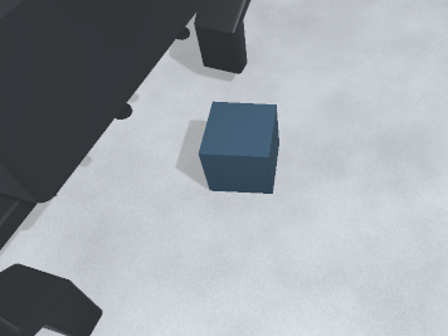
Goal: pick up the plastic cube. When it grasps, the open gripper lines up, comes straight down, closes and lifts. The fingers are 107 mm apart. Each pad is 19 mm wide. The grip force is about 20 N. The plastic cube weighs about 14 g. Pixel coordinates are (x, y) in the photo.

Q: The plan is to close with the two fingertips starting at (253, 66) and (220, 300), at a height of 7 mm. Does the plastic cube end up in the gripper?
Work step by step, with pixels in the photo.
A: Way in: clear.
The fingers overlap it by 18 mm from their tips.
Width at the pads: 24 mm
Once gripped, the pads press on it head-on.
Weight: about 14 g
Center of mass: (242, 148), 1 mm horizontally from the middle of where it's gripped
The pads can hold that.
Answer: Yes
